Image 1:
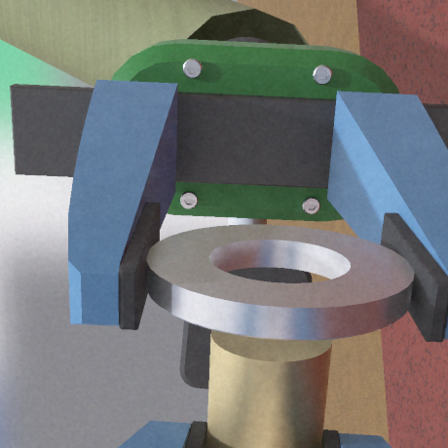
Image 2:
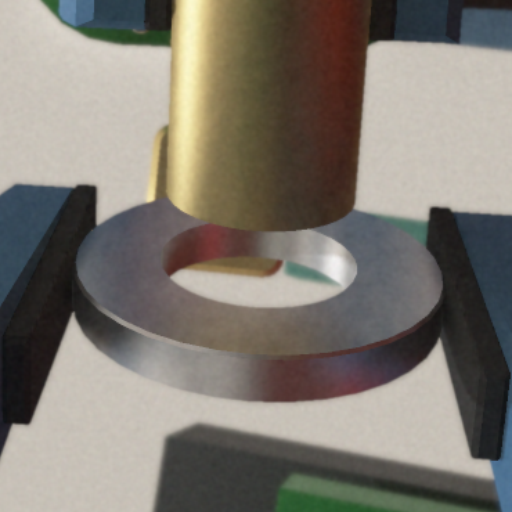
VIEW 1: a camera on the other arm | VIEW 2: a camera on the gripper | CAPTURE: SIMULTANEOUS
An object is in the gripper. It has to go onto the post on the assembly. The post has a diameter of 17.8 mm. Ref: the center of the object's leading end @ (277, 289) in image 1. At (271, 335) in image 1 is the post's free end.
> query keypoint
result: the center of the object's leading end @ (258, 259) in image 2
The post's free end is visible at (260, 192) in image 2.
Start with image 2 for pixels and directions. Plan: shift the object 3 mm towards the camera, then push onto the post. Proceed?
Yes. It's already straight, so go ahead.
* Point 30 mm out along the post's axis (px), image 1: (286, 128)
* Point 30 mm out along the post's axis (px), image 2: (245, 469)
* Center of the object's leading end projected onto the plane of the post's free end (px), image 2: (262, 180)
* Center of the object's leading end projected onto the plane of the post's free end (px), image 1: (273, 344)
